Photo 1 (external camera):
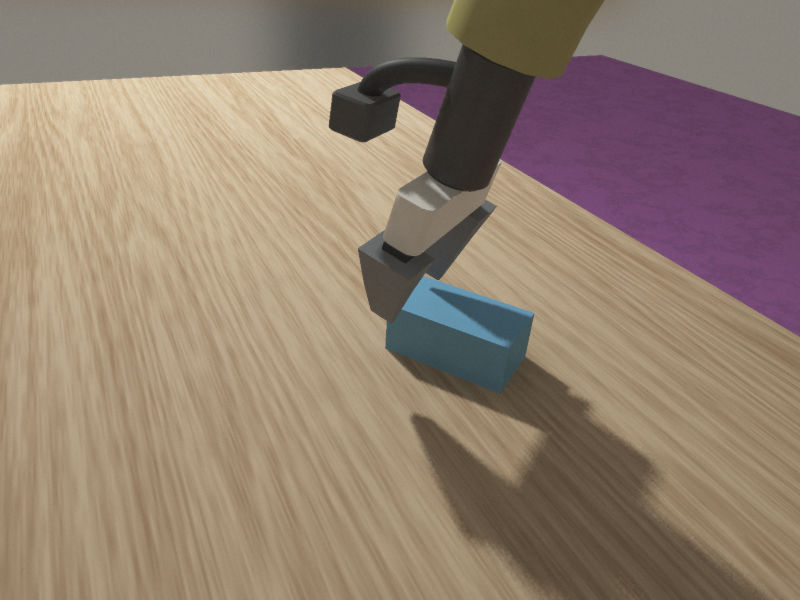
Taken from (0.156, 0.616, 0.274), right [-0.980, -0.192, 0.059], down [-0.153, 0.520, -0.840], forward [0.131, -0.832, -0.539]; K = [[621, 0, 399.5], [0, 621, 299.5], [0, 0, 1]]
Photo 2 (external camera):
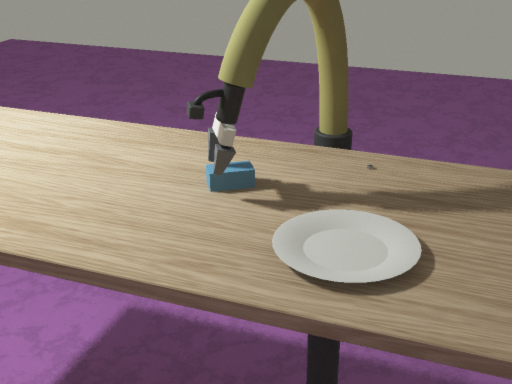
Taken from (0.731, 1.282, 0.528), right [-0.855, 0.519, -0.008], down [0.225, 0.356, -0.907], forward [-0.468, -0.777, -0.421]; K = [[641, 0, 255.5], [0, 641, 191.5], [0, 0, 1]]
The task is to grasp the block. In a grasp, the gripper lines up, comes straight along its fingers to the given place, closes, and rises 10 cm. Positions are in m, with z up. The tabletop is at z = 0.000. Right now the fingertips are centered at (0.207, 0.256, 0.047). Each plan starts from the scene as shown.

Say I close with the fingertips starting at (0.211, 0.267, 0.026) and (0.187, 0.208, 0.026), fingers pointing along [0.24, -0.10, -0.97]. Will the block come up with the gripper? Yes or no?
Yes

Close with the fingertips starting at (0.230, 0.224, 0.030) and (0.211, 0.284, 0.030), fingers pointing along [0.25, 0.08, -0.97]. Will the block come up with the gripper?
No.

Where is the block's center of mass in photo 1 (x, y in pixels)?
(458, 330)

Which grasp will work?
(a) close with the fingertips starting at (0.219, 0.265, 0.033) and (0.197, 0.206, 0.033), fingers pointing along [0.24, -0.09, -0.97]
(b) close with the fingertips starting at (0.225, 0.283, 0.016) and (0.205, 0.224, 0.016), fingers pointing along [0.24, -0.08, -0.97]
(a)

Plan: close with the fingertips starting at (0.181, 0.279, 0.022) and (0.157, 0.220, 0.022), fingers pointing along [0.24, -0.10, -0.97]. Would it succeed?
Yes

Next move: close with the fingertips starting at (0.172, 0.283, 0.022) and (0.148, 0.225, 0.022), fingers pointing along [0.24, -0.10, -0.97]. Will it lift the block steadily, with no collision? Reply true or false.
true

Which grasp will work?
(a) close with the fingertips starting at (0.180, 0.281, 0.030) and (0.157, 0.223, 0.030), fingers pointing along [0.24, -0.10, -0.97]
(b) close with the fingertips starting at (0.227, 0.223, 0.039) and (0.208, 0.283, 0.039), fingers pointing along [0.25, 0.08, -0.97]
(a)

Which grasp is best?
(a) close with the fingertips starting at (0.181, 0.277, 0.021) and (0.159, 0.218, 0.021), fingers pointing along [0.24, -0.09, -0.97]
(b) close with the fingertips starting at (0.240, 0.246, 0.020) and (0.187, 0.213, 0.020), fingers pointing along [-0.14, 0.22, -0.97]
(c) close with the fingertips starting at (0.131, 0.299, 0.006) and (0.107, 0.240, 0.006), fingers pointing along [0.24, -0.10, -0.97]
(a)

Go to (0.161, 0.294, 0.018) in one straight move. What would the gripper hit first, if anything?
The block

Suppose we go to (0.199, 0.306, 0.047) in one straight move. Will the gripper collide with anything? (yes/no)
no

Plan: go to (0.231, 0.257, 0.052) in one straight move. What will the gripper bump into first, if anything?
Nothing
